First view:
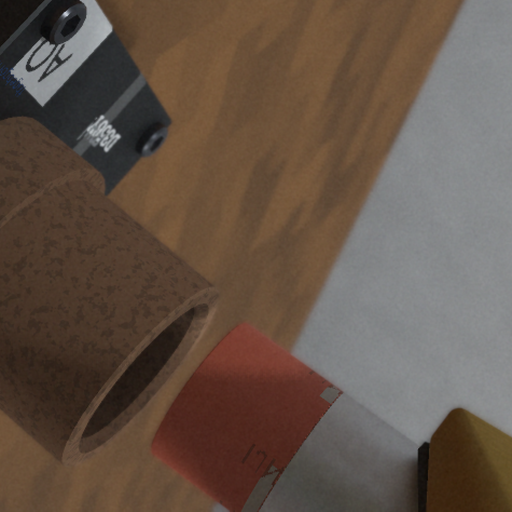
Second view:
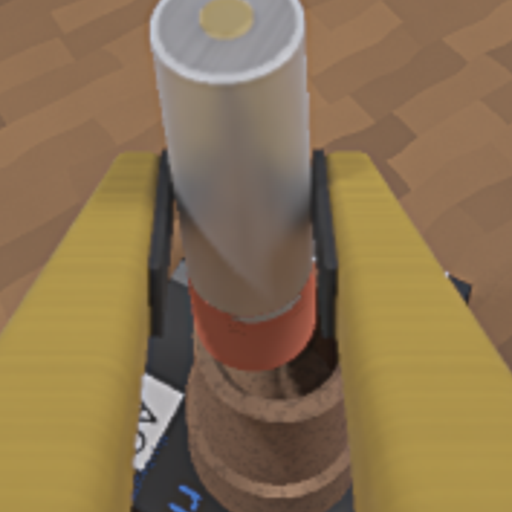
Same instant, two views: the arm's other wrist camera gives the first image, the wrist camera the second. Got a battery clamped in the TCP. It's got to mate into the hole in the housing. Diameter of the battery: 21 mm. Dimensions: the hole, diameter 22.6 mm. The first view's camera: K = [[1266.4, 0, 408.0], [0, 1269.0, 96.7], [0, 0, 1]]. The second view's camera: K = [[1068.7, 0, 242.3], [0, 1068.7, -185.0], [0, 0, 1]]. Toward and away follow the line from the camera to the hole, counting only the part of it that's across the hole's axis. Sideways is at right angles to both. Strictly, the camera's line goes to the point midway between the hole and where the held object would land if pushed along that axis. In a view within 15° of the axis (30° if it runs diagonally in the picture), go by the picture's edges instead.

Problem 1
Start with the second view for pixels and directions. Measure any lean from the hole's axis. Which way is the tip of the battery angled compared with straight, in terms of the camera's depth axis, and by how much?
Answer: Toward the camera, 2°
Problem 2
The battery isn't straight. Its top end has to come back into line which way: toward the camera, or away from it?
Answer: toward
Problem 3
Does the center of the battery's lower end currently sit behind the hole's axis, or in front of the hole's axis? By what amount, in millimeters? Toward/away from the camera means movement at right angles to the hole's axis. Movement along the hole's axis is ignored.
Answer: 0.6 mm in front
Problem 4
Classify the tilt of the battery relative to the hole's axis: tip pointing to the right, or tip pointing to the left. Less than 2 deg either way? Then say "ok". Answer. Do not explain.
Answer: right
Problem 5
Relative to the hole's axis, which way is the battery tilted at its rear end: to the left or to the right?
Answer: left
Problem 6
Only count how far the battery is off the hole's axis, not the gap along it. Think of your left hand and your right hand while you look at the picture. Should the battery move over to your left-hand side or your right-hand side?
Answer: It should move over to the right-hand side.
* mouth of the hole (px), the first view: [146, 377]
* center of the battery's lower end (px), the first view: [198, 386]
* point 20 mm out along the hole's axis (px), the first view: [257, 473]
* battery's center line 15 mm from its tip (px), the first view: [288, 451]
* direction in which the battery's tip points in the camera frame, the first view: [-0.82, -0.54, 0.16]
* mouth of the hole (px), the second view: [279, 330]
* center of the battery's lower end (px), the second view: [255, 312]
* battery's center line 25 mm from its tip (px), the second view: [246, 223]
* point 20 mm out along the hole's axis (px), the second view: [282, 267]
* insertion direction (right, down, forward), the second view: [0.00, 0.81, 0.59]
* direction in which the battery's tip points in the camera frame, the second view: [0.06, 0.82, 0.56]
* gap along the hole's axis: 6.8 mm
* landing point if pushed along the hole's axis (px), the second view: [254, 332]
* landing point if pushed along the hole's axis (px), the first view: [161, 354]
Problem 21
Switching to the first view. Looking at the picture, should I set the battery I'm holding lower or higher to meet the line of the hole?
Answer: lower
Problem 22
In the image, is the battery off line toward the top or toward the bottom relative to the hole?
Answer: Toward the top
